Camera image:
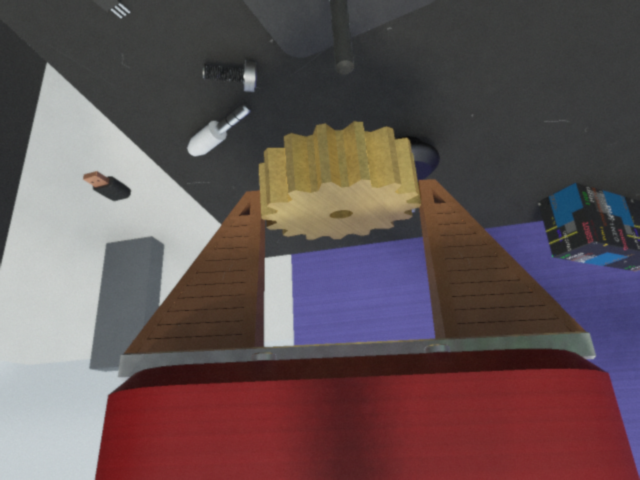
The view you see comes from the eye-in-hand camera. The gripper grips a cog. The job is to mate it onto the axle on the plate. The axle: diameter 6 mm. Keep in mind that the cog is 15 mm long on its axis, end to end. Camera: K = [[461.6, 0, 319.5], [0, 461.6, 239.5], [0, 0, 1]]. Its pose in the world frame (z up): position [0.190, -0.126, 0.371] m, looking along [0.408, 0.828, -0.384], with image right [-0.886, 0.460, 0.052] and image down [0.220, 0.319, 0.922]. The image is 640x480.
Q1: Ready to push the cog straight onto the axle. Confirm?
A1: No. Tilt the cog's back end 5° nearer to the camera, pivoting on its leading end. Shift the cog 5.2 mm to the right and 1.4 mm further from the camera. Then guide it straight on.
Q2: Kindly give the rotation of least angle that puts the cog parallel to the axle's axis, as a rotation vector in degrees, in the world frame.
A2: [5, 0, 0]
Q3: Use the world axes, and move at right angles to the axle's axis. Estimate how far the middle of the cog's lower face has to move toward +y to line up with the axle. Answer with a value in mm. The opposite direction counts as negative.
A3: 3.2
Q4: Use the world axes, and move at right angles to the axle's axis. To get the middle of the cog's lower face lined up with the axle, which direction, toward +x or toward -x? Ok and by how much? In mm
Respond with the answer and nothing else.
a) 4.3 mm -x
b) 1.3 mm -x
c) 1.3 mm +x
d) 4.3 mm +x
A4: a
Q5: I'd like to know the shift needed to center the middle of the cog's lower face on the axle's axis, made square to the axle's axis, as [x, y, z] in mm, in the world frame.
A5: [-4.3, 3.2, 0.0]
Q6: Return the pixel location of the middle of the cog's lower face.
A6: (335, 164)
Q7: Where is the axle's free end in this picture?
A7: (345, 70)
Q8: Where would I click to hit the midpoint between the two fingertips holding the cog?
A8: (340, 189)
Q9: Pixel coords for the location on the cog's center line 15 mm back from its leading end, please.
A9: (341, 213)
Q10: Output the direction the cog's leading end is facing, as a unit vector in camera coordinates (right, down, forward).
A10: [-0.09, -0.95, 0.31]
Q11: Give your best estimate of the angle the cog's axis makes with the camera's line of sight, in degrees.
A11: 63°
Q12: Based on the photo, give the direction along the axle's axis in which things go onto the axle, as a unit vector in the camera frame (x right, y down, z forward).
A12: [-0.05, -0.92, 0.38]
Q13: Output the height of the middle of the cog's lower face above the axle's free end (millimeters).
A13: 34.8 mm
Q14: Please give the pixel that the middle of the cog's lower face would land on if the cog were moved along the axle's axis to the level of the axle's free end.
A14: (328, 69)
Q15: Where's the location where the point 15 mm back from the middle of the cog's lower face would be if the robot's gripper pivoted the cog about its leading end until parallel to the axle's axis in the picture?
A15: (339, 211)
